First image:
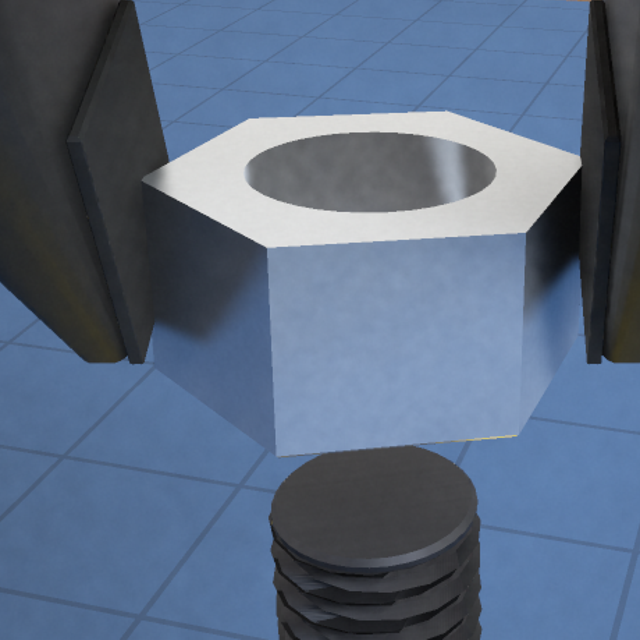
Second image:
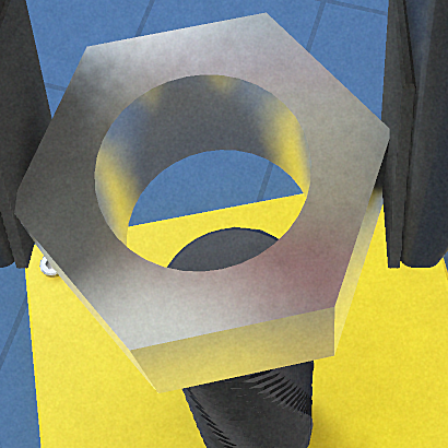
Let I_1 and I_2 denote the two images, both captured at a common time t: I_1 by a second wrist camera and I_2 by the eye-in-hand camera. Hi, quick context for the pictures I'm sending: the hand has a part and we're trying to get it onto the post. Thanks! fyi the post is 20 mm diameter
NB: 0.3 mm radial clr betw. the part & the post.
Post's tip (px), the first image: (374, 496)
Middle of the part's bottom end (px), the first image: (373, 354)
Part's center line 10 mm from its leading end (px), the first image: (372, 247)
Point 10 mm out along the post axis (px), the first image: (370, 404)
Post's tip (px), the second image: (234, 296)
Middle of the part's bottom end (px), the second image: (220, 234)
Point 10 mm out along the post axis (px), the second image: (229, 265)
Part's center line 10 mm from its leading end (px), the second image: (210, 197)
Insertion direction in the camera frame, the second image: [0.00, 0.47, 0.88]
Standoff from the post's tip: 1.59 cm
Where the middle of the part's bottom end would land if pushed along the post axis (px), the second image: (230, 286)
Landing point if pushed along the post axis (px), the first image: (379, 505)

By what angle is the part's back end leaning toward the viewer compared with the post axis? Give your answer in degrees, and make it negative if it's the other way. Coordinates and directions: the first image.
-2

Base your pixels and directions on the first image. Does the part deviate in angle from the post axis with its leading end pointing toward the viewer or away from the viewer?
Toward

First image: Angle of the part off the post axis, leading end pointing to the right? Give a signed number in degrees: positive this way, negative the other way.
-1

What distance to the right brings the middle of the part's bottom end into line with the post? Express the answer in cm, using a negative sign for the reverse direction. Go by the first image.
-0.04

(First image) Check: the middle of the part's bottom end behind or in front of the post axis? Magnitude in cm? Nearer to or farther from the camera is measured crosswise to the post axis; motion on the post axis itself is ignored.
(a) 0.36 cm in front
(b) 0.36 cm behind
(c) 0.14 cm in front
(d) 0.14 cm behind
c

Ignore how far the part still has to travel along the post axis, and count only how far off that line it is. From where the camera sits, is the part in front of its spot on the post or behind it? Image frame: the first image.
in front

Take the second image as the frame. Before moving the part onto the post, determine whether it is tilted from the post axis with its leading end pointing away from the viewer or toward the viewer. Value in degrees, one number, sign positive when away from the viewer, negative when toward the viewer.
2

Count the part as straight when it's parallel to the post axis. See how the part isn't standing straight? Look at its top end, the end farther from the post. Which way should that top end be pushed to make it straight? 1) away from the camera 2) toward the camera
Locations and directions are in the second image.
1

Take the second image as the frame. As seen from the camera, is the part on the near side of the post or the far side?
far

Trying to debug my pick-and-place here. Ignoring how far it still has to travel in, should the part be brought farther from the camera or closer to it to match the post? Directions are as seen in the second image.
Closer
